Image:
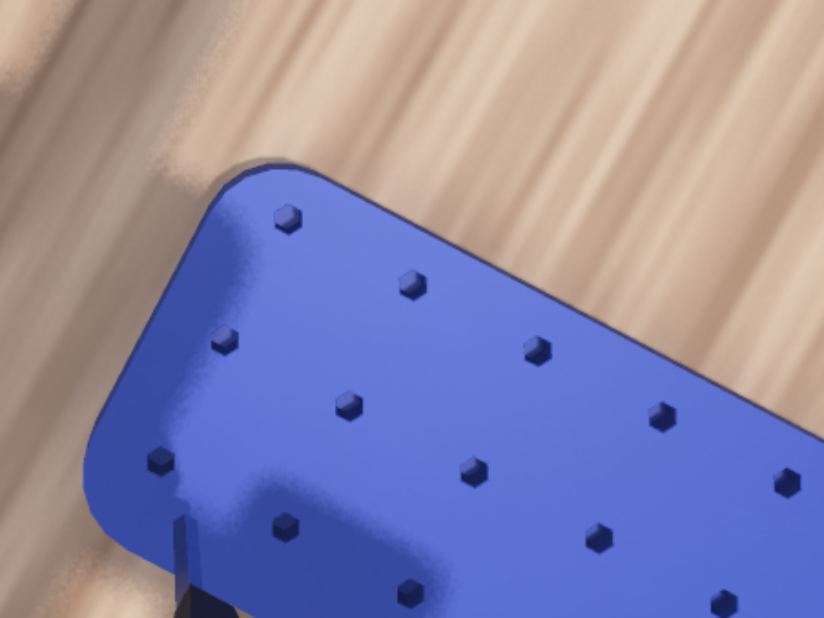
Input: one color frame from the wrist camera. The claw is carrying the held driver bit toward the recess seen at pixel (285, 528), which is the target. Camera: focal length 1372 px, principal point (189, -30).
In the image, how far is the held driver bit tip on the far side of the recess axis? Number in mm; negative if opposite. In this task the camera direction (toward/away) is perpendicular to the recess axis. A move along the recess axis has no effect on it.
-3.2

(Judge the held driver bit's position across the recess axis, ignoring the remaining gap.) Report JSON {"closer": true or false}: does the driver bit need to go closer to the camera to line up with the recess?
{"closer": false}

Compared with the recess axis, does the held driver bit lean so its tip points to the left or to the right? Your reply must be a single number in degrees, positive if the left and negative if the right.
1

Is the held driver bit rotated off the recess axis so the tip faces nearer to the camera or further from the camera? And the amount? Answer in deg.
4 deg nearer

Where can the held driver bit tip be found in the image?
(185, 527)

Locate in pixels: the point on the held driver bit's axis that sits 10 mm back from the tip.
(187, 563)

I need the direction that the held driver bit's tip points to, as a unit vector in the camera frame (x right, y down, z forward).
[-0.03, -0.06, 1.00]

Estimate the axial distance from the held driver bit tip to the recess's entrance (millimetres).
4.6

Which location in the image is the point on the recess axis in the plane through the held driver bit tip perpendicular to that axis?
(288, 541)

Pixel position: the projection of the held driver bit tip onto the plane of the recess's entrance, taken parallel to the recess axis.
(185, 513)
